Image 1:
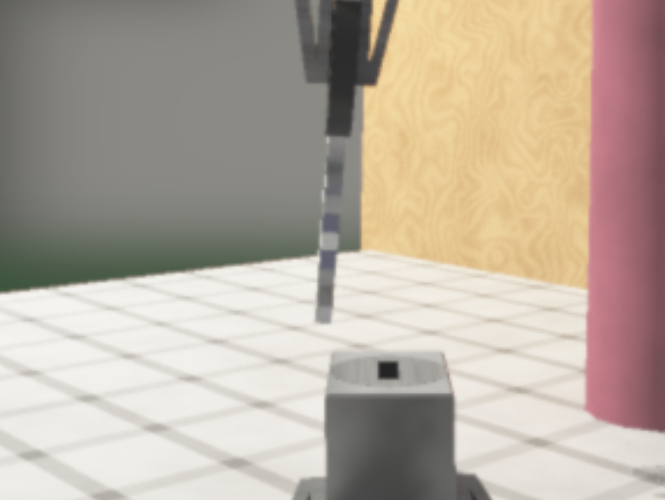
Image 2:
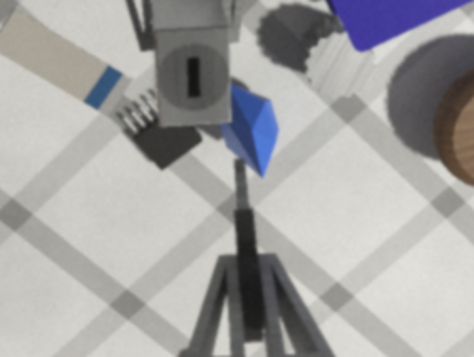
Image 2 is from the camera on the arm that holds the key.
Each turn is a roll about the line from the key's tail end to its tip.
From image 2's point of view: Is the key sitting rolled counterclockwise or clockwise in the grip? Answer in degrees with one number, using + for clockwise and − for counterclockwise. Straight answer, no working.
-3
